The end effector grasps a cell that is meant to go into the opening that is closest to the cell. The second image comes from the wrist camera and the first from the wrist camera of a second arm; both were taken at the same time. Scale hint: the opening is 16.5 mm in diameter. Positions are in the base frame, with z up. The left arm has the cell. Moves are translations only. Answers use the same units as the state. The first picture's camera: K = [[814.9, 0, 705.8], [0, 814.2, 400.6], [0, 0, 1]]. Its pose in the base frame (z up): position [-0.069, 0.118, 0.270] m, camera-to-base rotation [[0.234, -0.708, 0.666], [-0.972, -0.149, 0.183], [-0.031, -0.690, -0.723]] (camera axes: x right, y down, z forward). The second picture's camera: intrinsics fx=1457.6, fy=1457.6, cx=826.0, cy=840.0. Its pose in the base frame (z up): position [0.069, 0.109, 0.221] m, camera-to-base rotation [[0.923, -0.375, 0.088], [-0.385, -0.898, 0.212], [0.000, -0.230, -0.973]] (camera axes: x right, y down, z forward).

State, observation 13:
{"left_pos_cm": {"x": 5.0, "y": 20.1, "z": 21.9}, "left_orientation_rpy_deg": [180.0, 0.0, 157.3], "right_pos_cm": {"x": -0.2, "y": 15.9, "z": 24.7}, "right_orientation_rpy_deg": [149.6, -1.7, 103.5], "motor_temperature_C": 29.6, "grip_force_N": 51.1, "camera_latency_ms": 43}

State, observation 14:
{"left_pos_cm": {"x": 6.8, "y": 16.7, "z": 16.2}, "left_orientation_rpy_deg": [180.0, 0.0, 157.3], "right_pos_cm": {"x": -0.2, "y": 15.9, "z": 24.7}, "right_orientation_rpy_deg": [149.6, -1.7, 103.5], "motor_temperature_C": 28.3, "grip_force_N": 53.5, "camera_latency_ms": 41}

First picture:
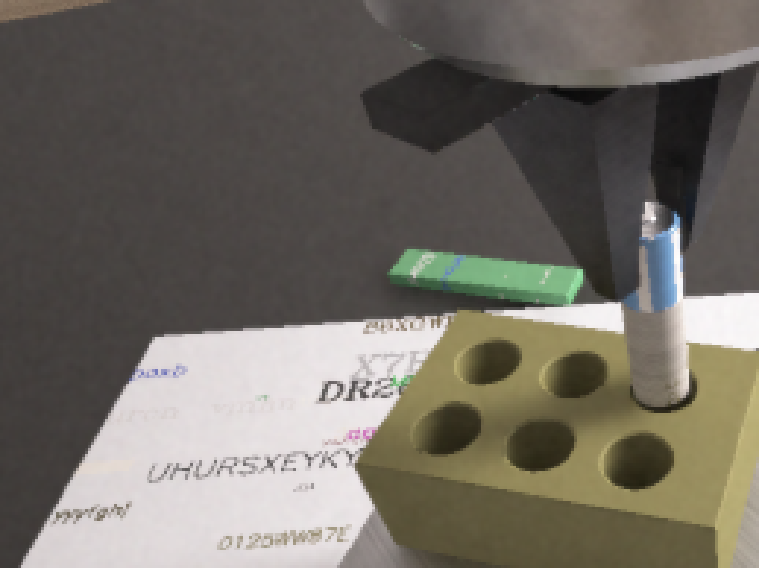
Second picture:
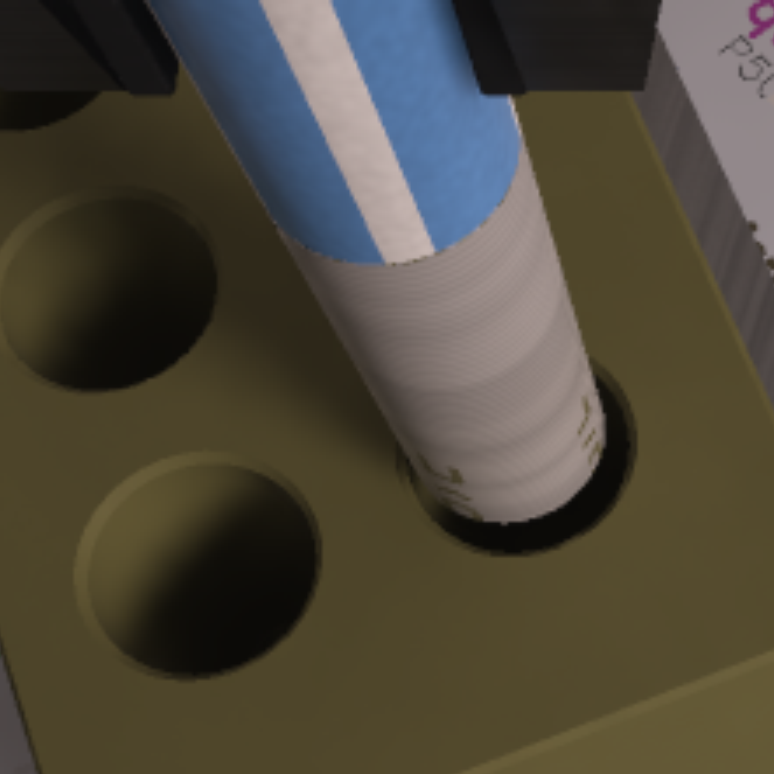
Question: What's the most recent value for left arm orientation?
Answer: [180.0, 0.0, 157.3]

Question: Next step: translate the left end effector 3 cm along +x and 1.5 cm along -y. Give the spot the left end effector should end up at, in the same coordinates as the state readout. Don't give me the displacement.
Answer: {"x": 9.8, "y": 15.2, "z": 16.2}

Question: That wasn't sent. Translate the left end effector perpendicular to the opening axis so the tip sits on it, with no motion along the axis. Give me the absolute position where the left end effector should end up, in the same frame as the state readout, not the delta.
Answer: {"x": 6.8, "y": 16.6, "z": 16.2}
